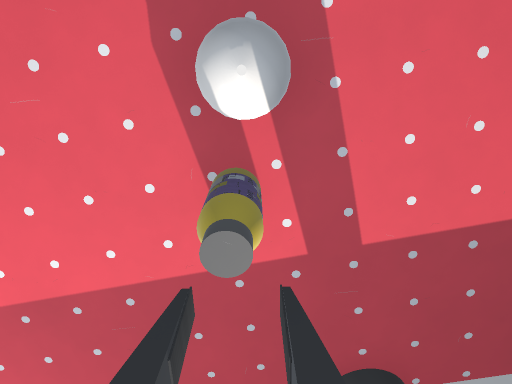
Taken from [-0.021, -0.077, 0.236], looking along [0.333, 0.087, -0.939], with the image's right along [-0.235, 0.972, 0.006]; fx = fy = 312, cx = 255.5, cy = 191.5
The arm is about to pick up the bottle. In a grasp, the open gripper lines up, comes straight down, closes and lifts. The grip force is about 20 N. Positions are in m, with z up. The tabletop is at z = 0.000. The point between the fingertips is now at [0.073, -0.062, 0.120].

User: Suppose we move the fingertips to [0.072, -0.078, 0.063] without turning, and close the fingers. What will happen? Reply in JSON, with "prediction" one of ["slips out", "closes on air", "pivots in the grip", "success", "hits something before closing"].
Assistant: {"prediction": "hits something before closing"}

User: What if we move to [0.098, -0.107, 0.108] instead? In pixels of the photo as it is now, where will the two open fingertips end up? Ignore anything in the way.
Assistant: [101, 308] and [179, 307]

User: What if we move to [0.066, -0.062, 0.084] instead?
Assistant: [207, 247] and [278, 245]

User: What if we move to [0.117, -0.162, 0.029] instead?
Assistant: [73, 240] and [125, 239]

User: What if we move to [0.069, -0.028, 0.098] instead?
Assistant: [267, 279] and [341, 278]

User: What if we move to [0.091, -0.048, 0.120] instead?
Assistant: [216, 336] and [298, 334]

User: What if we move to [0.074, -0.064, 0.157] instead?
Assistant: [169, 374] and [283, 371]
